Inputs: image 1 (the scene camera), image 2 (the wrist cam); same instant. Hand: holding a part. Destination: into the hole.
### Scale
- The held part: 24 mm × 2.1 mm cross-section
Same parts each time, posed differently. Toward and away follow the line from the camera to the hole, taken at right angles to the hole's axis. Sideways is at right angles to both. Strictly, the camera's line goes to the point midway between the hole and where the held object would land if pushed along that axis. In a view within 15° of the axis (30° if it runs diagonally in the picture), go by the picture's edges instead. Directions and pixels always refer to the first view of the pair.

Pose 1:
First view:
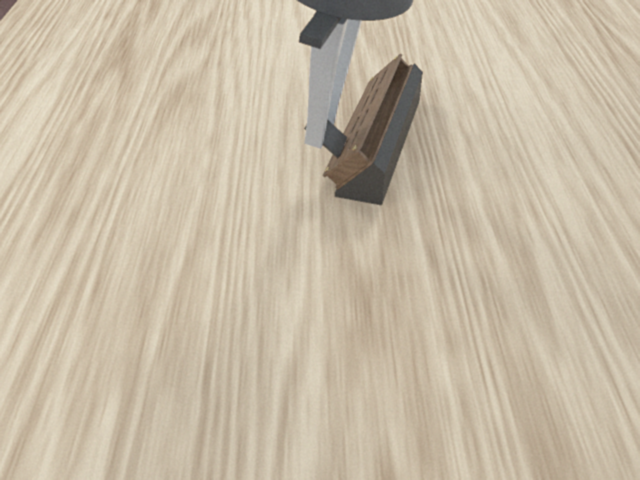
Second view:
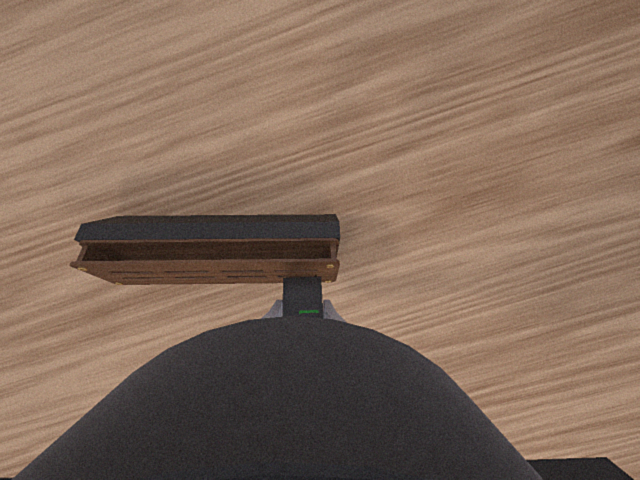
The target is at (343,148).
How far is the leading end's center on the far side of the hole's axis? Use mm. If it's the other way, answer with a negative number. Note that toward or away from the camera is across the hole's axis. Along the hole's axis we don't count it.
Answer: -3.8
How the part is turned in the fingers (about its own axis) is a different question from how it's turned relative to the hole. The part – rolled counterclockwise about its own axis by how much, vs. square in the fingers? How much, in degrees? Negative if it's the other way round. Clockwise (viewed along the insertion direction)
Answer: 0.0

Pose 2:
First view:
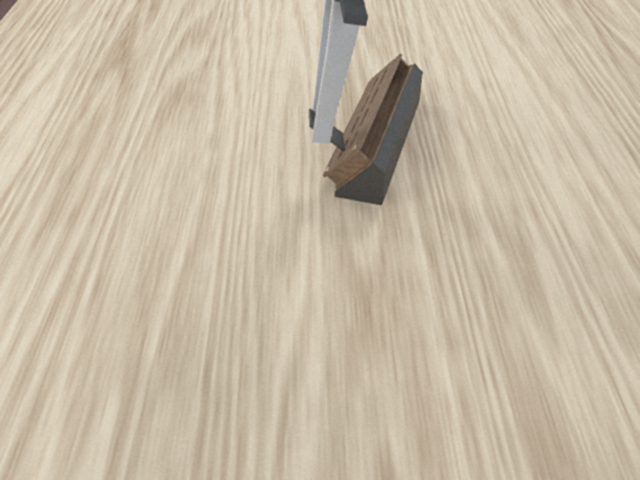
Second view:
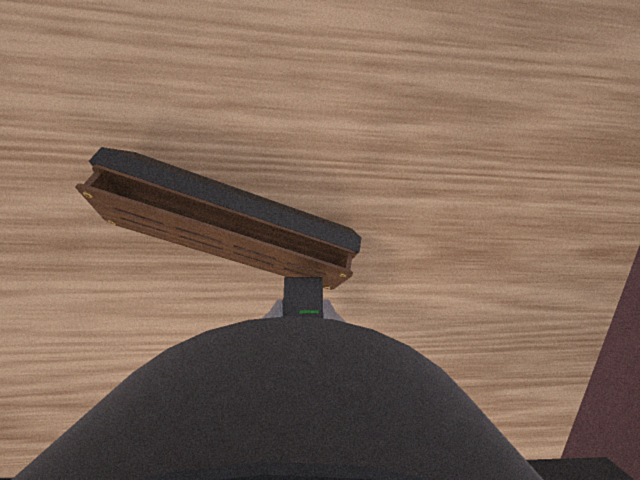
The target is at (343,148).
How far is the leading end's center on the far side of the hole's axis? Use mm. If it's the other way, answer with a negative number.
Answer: -2.4
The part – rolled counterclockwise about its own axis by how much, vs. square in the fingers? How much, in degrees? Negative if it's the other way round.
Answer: 0.0

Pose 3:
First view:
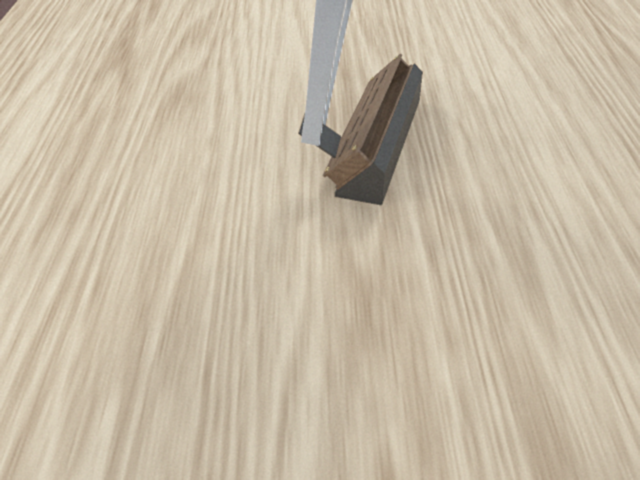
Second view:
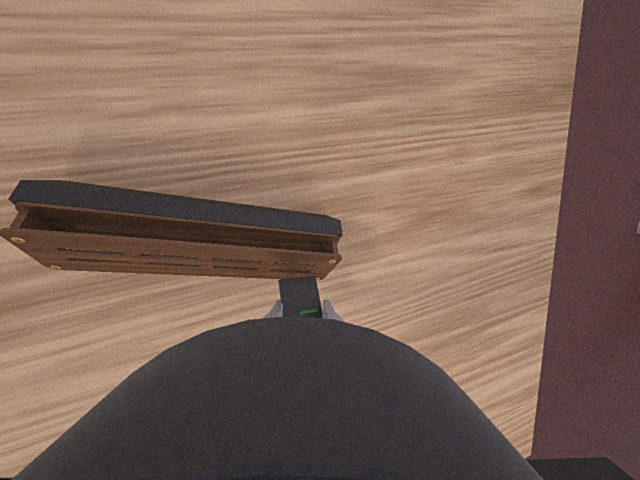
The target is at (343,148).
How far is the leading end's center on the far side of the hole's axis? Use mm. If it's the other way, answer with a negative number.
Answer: -3.2
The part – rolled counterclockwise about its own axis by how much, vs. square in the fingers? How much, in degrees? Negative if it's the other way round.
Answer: -17.2
